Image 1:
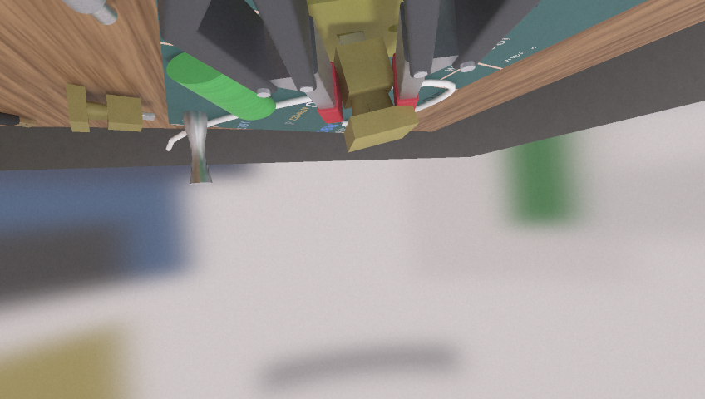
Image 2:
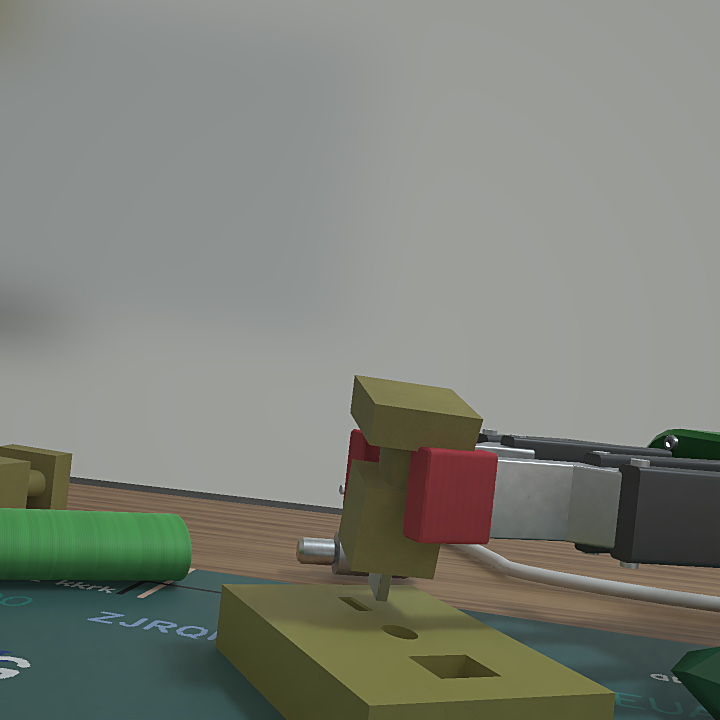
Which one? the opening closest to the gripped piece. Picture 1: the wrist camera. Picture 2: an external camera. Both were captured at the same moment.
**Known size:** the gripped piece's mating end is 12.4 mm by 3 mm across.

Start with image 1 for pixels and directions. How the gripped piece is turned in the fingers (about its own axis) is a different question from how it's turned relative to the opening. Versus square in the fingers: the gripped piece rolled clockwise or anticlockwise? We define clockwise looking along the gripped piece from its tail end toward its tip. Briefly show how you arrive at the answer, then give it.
Across its tip, its midline runs from (339, 37) to (362, 33)
Square in the fingers, that would run from (339, 39) to (362, 31)
So it's rolled about 14° clockwise
Answer: Clockwise
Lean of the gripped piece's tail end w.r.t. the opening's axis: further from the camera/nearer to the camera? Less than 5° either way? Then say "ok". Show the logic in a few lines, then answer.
Tip at (350, 35)
50 mm back along its center line: (379, 133)
If it were straight, that would be at (360, 137)
The difference has a component of 0.1 px nearer to the camera
At about 0.46 px/mm, that's 0.1 / 0.46 = 0.2 mm
Its tail end leans asin(0.2 / 50) = 0° that way
Answer: ok
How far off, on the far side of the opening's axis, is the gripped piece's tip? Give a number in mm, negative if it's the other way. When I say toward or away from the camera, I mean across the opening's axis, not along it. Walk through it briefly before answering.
Image 1: tip at (350, 35), opening at (349, 34)
Image 2: tip at (377, 591), opening at (354, 603)
Let g be the gap along the axis, d the offset away from image 1's camera, and s the offset to the right in image 1
s ≈ 0.4 mm
In image 1 it looks 0.3 mm out along the axis: 0.88 g + 0.48 d = 0.3
In image 2 it looks 5.4 mm across the axis (right is positive): -0.92 d + 0.39 s = 5.4
Solving: g = 3.4 mm, d = -5.7 mm
Answer: -5.7
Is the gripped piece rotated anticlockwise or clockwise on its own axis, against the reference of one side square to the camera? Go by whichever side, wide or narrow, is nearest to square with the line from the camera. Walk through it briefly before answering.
Across its tip, its midline runs from (339, 37) to (362, 33)
Square to the camera, that would run from (339, 39) to (362, 31)
So it's rolled about 17° clockwise
Answer: Clockwise
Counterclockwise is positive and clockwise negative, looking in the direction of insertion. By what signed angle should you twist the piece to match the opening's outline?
+14°
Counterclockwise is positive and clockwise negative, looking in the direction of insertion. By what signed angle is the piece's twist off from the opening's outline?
-14°
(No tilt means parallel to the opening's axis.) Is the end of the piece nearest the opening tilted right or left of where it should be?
left
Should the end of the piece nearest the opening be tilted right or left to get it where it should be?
right
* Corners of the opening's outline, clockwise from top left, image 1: (337, 34), (362, 31), (362, 34), (337, 38)
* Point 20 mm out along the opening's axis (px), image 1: (353, 74)
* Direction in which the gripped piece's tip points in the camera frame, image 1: [-0.28, -0.96, 0.01]
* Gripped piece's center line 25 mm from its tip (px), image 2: (395, 500)
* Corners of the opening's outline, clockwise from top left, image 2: (339, 597), (350, 597), (371, 610), (359, 610)
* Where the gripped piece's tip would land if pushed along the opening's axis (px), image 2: (375, 604)
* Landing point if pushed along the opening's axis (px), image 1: (350, 28)
